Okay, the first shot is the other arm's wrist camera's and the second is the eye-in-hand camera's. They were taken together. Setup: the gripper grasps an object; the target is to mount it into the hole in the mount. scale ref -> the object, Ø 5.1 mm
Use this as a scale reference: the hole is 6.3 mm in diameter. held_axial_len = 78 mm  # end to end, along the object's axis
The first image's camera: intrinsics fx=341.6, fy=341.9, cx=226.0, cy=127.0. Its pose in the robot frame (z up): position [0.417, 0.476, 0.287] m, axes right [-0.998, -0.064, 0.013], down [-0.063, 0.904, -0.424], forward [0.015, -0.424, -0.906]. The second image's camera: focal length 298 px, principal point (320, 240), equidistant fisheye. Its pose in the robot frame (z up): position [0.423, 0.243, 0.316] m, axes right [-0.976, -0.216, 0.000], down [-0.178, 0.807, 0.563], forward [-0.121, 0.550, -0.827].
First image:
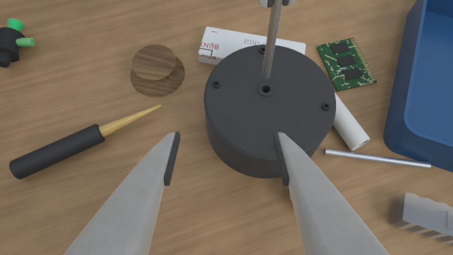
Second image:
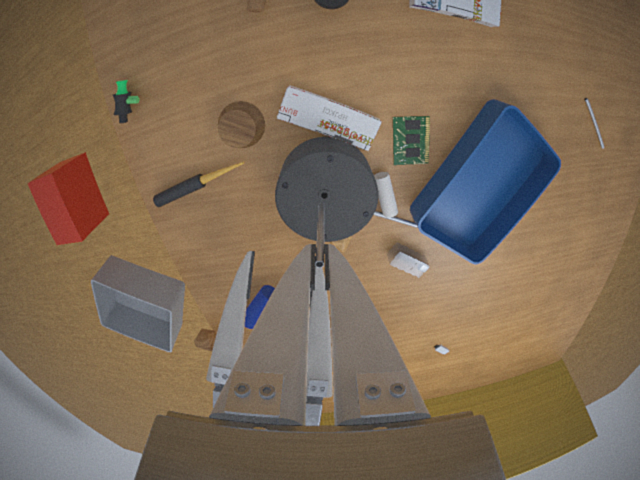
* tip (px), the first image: (265, 75)
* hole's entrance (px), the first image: (266, 89)
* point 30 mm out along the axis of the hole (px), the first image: (271, 63)
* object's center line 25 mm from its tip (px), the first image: (269, 50)
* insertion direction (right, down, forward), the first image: [-0.01, 0.42, 0.91]
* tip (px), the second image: (321, 204)
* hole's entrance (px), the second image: (324, 195)
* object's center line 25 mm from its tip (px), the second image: (321, 220)
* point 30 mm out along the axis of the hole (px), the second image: (325, 212)
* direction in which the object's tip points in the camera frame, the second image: [0.02, -0.54, 0.84]
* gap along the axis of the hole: 17.2 mm
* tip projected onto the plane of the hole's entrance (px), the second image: (321, 195)
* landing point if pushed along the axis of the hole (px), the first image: (262, 89)
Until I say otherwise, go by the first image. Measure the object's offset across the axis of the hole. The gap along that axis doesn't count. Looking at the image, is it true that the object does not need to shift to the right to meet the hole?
No
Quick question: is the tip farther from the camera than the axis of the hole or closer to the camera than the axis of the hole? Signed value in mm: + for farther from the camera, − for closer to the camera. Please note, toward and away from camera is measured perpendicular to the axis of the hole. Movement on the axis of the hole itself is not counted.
-0.9
